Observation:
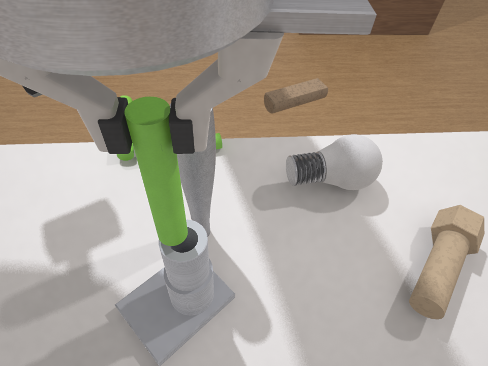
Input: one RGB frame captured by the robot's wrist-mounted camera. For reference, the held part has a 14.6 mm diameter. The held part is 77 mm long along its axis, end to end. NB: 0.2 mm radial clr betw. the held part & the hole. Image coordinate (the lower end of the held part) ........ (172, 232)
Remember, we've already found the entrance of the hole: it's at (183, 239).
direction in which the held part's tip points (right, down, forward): [-0.05, 0.63, 0.77]
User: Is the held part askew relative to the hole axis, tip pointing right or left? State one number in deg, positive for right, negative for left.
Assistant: 0
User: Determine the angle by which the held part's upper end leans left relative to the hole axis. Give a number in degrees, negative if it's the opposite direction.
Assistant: 0
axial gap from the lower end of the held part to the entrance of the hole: 5 mm
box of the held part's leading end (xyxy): [157, 220, 187, 246]
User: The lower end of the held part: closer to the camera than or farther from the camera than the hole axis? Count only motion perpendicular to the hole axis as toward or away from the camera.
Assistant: farther
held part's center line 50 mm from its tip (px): (158, 165)
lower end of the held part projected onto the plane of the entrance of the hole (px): (173, 237)
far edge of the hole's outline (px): (180, 227)
